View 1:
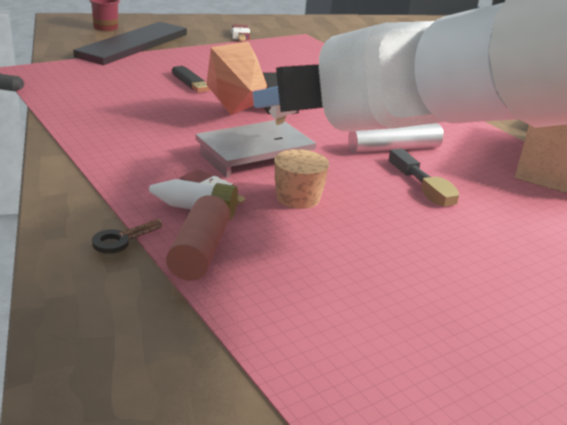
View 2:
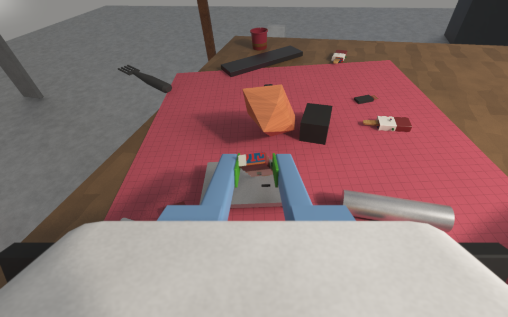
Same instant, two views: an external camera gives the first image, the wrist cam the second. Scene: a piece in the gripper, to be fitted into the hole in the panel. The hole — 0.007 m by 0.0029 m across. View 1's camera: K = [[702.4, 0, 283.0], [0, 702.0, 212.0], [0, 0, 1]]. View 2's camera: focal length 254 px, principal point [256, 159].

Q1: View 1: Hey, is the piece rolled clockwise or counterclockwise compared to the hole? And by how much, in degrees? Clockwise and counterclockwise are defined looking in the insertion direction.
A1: Can't tell exactly from this view: probably between 21° clockwise and 12° counterclockwise. A closer look or another angle would help.
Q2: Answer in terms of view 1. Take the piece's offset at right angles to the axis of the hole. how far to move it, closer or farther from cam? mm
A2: closer, 1.8 mm
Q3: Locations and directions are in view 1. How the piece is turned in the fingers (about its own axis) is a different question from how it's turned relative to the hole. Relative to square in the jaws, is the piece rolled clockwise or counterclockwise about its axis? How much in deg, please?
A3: Unclear from this view: probably between 23° clockwise and 11° counterclockwise. A closer look or another angle would help.
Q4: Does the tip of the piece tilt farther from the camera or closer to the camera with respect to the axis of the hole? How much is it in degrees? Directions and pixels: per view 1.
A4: 32° farther
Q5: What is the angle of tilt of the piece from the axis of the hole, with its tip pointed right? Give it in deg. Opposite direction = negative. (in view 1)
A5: -7
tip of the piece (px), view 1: [279, 123]
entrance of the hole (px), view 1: [278, 138]
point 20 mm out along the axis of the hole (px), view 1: [280, 112]
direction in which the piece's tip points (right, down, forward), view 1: [-0.18, 0.46, 0.87]
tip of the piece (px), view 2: [266, 174]
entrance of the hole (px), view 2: [265, 185]
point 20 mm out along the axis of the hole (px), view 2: [265, 167]
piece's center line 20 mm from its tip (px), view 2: [260, 168]
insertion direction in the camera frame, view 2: [0.06, 0.73, 0.68]
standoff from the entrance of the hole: 10.5 mm
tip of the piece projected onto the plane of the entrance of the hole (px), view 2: [266, 183]
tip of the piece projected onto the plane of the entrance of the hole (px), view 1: [278, 137]
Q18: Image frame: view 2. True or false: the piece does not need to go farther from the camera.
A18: True
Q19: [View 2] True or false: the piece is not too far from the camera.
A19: False
